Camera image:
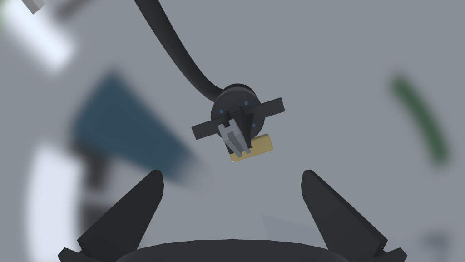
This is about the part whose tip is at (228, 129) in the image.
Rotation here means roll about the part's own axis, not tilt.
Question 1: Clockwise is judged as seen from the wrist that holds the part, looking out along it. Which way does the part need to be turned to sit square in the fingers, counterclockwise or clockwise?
counterclockwise
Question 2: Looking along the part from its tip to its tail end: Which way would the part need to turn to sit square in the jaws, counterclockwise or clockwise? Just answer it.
clockwise
